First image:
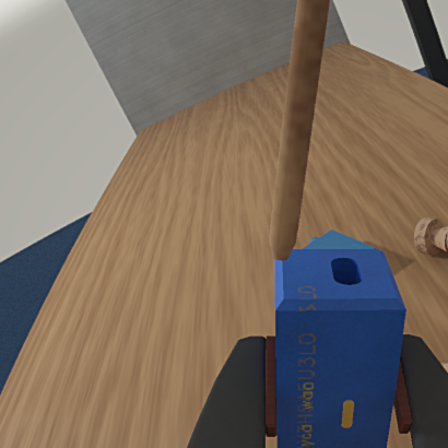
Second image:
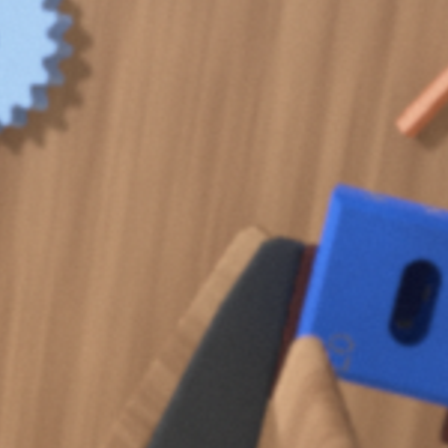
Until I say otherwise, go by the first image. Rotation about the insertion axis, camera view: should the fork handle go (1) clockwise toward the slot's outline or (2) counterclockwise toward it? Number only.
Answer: 2

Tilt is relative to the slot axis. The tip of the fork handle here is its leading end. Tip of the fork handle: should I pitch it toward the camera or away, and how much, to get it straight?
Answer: Toward, 2°

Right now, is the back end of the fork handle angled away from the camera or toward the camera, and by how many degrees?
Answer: Toward the camera, 2 degrees

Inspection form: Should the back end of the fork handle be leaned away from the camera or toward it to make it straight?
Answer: The back end should be leaned 2° away from the camera.

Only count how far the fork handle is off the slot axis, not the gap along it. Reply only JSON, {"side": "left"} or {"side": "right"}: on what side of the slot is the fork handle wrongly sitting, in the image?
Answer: {"side": "left"}

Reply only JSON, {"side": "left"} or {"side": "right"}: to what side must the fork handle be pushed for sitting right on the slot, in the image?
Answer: {"side": "right"}

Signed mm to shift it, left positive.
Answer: -13 mm

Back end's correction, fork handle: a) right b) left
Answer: b

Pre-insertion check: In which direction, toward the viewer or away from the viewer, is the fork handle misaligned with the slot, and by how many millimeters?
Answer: Toward the viewer, 13 mm

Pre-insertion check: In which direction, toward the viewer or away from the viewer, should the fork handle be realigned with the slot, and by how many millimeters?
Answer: Away from the viewer, 13 mm
